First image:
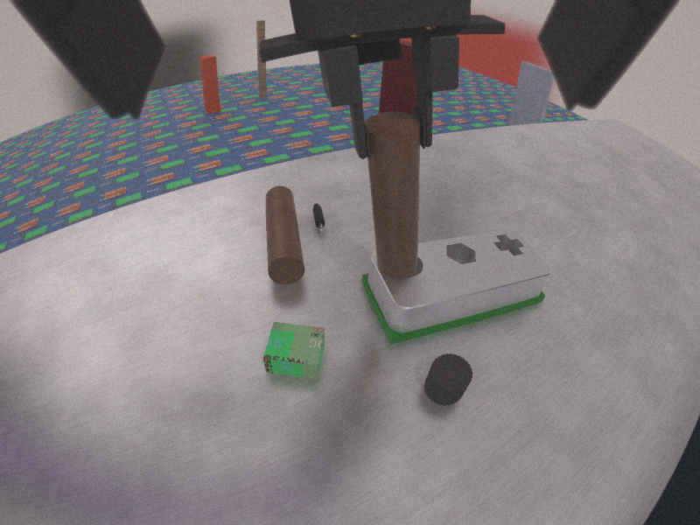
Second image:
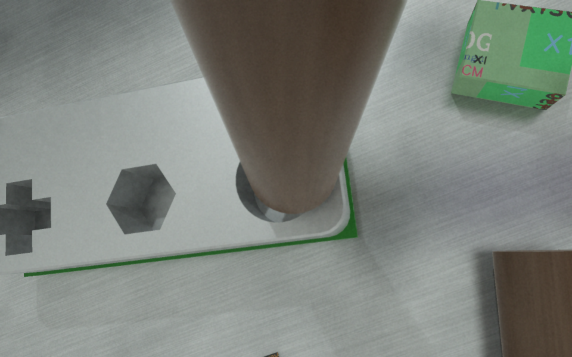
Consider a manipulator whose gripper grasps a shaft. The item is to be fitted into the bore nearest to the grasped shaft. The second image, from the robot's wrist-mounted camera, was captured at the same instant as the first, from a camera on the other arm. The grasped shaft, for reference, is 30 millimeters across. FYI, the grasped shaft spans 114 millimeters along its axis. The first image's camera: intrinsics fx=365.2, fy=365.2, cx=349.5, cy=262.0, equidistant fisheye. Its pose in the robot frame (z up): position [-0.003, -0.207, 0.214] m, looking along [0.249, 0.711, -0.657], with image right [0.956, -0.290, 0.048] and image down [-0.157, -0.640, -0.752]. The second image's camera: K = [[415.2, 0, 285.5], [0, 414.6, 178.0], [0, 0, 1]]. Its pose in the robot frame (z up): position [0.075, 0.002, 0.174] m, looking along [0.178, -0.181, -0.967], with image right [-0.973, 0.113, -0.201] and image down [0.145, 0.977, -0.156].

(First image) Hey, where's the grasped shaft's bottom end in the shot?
(397, 262)

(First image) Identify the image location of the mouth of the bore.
(403, 263)

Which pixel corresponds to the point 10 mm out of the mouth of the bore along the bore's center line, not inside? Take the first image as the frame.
(405, 253)

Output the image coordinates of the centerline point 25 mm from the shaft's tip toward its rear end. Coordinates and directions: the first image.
(396, 239)

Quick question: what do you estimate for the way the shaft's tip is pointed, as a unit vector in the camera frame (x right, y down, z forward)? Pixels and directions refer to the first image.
[0.11, 0.66, 0.74]

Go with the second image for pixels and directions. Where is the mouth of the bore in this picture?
(277, 178)

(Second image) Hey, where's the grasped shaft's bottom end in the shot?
(292, 170)

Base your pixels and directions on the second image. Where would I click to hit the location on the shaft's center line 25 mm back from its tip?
(292, 145)

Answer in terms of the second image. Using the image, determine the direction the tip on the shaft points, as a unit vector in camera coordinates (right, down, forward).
[0.02, 0.25, 0.97]

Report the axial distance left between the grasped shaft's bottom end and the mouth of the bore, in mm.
3

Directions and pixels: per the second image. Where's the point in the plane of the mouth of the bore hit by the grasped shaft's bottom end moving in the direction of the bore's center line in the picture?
(294, 171)

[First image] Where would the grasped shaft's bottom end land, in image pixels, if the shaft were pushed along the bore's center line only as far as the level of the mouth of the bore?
(396, 265)

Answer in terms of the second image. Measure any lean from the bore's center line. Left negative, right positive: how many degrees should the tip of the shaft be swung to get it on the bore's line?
10°

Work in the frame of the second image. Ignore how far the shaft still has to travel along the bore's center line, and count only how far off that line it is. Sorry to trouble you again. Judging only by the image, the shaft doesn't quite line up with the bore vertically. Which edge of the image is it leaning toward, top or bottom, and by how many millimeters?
Top, 2 mm

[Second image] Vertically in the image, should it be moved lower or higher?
Lower

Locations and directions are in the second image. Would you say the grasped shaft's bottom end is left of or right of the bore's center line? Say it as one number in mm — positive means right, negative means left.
6

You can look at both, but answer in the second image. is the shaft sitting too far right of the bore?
yes

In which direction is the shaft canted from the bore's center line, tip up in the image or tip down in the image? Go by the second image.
Down

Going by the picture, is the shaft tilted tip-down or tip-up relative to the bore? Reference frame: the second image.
tip-down

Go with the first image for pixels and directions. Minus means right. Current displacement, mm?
5 mm

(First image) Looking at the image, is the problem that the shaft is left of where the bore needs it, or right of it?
It's left of it.
